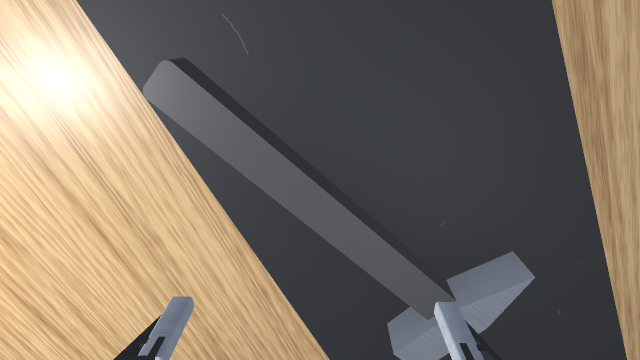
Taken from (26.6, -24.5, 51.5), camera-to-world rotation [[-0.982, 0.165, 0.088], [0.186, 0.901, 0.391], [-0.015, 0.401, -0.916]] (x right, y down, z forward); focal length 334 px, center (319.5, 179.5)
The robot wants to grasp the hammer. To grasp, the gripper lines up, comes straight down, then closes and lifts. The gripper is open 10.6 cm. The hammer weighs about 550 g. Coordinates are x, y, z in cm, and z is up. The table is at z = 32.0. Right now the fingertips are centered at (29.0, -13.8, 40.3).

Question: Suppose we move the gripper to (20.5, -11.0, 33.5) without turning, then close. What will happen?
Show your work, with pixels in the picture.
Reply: Open fingertips: (374, 239) and (541, 242)
Their height above the table: 1.5 cm
Way in: a finger hits the hammer at (375, 240).
Answer: A finger hits the hammer on the way in.
